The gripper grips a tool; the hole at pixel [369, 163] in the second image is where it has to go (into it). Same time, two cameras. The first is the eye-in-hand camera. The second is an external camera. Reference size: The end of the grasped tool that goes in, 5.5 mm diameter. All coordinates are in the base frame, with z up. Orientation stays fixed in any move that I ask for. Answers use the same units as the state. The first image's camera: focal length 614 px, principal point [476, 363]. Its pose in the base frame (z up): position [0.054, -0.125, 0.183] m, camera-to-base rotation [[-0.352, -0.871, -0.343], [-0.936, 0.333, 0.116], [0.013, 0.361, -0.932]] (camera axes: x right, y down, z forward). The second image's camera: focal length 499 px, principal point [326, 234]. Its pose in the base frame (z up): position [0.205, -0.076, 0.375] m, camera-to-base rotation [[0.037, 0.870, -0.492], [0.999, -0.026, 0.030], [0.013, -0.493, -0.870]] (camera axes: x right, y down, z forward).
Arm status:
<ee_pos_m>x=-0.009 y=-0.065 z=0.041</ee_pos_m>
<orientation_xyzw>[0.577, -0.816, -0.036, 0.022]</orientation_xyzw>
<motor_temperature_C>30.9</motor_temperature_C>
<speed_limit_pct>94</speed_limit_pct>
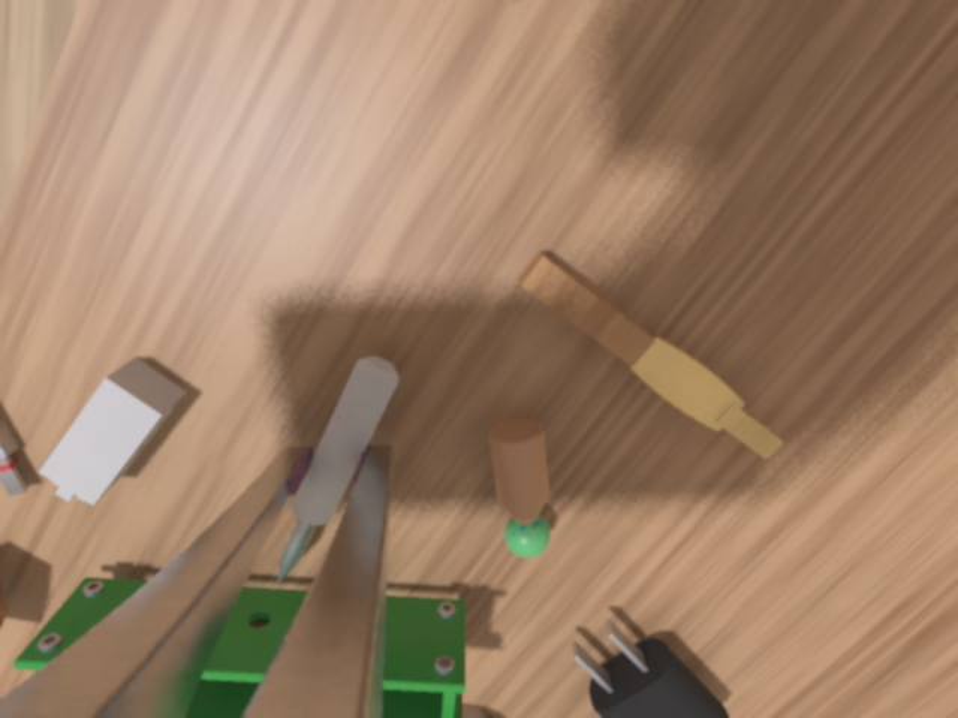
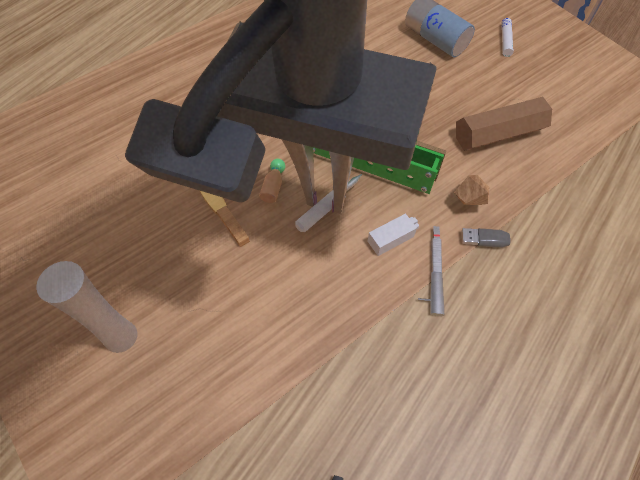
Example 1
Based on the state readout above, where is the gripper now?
x=-0.009 y=-0.065 z=0.041

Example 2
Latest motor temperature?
30.9 C

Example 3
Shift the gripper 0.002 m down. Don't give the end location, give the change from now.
x=0.000 y=0.000 z=-0.002
